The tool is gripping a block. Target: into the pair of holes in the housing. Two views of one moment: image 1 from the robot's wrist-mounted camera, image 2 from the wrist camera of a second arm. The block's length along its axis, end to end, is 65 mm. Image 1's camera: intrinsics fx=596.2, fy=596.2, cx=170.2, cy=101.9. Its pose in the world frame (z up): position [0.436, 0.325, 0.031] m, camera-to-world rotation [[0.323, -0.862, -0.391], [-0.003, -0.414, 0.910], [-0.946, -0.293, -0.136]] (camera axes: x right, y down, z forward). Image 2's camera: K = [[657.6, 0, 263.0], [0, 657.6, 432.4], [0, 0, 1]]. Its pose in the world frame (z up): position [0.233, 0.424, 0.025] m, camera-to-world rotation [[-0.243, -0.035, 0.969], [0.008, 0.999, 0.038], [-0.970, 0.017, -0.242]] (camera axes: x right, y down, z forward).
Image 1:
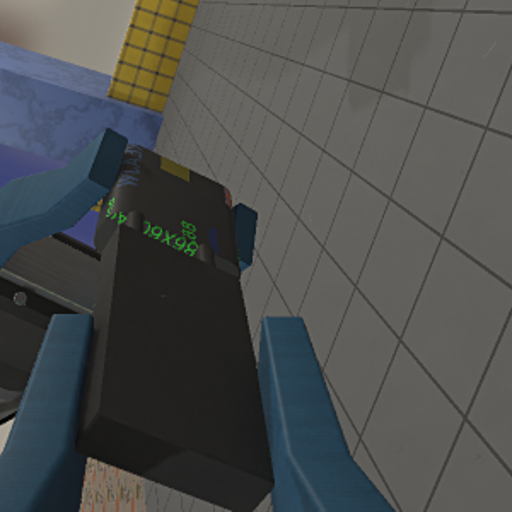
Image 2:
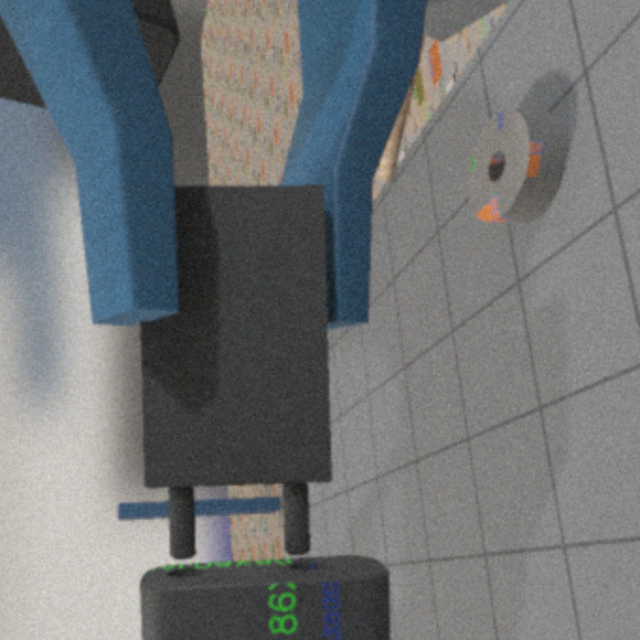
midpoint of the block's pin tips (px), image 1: x=170, y=234
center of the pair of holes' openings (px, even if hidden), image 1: x=159, y=252
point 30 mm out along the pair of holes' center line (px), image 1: x=154, y=341
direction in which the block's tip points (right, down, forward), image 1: [-0.02, -0.36, 0.93]
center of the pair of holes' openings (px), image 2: x=246, y=569
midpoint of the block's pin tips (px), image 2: x=240, y=555
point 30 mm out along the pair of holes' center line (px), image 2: x=240, y=389
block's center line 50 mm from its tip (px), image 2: x=232, y=275
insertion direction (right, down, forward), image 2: [0.03, 1.00, 0.04]
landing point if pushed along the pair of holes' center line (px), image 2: x=240, y=559
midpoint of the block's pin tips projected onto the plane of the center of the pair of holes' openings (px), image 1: x=170, y=232
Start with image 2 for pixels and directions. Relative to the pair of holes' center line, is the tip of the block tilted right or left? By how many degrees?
0°
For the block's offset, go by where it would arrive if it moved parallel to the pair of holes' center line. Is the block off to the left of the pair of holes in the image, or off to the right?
It's off to the left.
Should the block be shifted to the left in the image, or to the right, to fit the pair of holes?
It should be shifted to the right.
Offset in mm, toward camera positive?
-7.1 mm
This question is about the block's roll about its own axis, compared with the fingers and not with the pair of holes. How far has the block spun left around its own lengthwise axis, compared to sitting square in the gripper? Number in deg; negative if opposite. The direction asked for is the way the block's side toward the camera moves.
29
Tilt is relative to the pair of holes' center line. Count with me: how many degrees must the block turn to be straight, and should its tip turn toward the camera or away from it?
4 degrees, away from the camera.
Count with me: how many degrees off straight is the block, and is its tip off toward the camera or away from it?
4 degrees, toward the camera.
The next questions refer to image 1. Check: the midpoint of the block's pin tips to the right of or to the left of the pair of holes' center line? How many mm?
right, 2.6 mm
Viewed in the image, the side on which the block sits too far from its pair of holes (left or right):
Right
